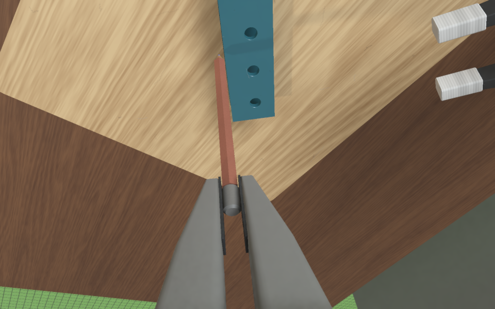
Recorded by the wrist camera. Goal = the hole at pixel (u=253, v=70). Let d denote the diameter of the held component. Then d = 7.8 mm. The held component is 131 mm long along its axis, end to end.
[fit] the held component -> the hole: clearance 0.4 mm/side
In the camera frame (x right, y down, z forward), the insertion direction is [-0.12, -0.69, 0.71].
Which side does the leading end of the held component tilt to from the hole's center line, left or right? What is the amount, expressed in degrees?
1° right
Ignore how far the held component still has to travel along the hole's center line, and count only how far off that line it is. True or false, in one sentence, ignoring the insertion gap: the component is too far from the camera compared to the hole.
False, it is not too far from the camera.
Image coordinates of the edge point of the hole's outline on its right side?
[259, 69]
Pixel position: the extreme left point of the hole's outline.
[247, 72]
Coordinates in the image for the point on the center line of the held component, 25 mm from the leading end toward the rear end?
[220, 75]
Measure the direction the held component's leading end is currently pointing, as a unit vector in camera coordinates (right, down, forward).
[-0.10, -0.70, 0.71]
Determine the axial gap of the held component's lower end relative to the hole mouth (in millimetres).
3.7
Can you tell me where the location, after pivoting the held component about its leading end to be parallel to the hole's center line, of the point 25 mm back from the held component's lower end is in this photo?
[221, 74]
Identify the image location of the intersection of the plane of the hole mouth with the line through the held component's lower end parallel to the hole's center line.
[218, 52]
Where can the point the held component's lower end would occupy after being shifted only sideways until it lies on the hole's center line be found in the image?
[254, 73]
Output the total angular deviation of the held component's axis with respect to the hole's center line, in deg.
1
